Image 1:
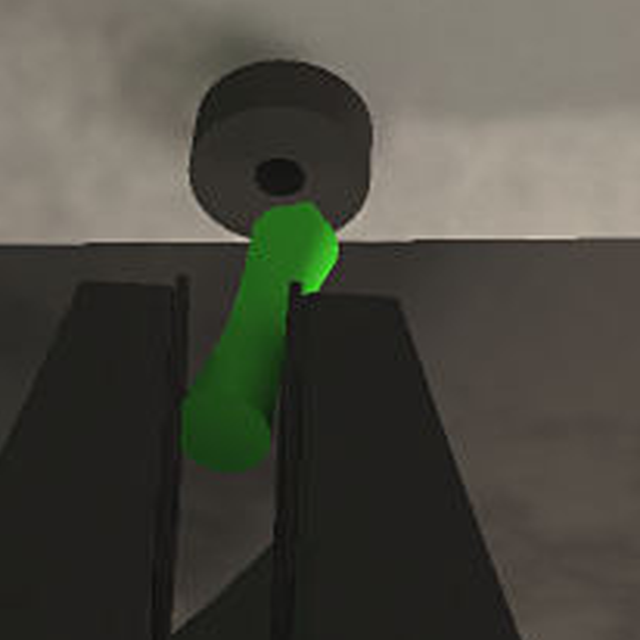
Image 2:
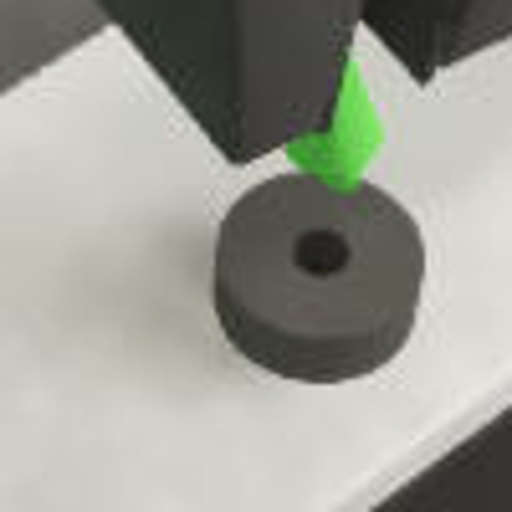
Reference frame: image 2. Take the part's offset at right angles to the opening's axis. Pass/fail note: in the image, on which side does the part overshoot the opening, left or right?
Right
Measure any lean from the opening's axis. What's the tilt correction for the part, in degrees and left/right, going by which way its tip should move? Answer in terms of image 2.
13° left
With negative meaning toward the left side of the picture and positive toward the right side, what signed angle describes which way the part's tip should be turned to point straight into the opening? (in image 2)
-13°
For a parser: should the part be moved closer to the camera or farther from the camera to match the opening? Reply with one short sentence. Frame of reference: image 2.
It should be moved closer to the camera.
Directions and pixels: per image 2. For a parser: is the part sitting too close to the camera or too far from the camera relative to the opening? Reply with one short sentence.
It is too far from the camera.
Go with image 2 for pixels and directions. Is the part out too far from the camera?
Yes
